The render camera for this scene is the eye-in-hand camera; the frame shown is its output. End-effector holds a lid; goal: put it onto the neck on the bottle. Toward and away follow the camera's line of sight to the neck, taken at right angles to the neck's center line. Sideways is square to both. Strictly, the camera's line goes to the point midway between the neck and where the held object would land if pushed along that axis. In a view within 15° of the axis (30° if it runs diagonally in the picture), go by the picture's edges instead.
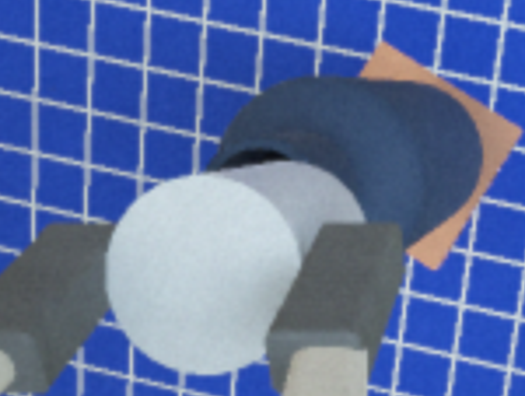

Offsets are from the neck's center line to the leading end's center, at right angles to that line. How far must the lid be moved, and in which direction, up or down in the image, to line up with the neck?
7 mm up
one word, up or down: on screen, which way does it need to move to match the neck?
up
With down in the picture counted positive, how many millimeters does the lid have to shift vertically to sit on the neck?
-7 mm
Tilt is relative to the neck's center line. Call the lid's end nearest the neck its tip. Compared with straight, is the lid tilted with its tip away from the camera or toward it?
It's tilted with its tip toward the camera.
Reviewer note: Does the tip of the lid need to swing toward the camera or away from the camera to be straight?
The tip needs to swing 2° away from the camera.
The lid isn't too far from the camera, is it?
No, it isn't.
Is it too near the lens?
Yes
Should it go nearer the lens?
No
